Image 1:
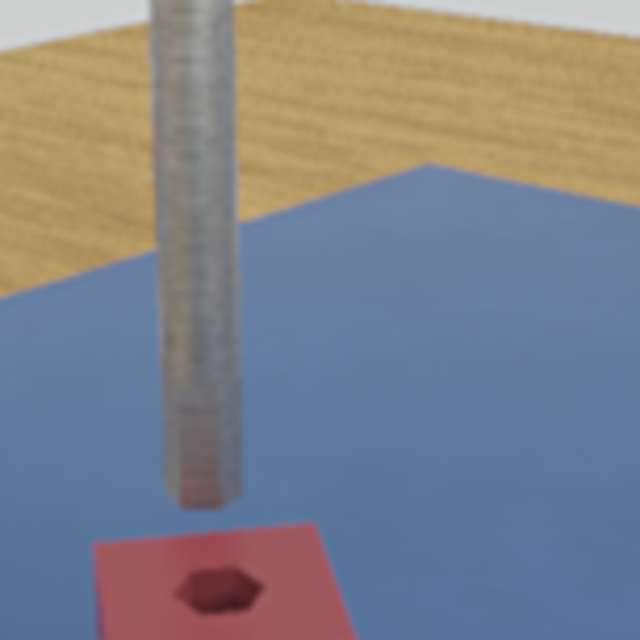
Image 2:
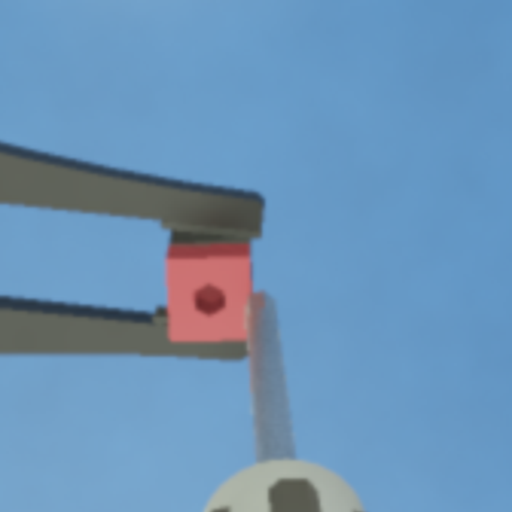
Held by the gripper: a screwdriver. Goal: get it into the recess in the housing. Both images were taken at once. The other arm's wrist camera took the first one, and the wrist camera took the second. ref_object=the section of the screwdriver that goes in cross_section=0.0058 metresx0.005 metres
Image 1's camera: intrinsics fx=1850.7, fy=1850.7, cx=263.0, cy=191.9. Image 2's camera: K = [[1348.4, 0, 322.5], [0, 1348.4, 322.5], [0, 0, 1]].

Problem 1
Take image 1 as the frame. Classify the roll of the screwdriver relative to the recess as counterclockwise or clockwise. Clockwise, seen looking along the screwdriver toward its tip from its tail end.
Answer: clockwise

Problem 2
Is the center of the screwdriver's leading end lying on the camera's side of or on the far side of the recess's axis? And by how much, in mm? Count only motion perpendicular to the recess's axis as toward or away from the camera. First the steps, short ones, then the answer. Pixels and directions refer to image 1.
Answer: Image 1: tip at (204, 496), recess at (219, 590)
Image 2: tip at (260, 303), recess at (209, 300)
Let g be the gap along the axis, d the offset away from image 1's camera, and s the offset to the right in image 1
s ≈ -0.9 mm
In image 1 it looks 6.8 mm out along the axis: 0.84 g + 0.54 d = 6.8
In image 2 it looks 9.3 mm across the axis (right is positive): 1.0 d + 0.01 s = 9.3
Solving: g = 2.1 mm, d = 9.3 mm
Final answer: far side, 9.3 mm

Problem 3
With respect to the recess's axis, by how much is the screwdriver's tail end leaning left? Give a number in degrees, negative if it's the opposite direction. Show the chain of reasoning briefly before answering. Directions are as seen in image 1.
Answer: Tip at (204, 496)
30 mm back along its center line: (193, 102)
If it were straight, that would be at (195, 107)
The difference has a component of 1.9 px left
At about 14.74 px/mm, that's 1.9 / 14.74 = 0.1 mm
Its tail end leans asin(0.1 / 30) = 0° that way
Final answer: 0
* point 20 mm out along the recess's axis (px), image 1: (214, 327)
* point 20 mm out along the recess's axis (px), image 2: (205, 341)
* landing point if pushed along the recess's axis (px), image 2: (260, 299)
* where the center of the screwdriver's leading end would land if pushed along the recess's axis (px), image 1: (204, 521)
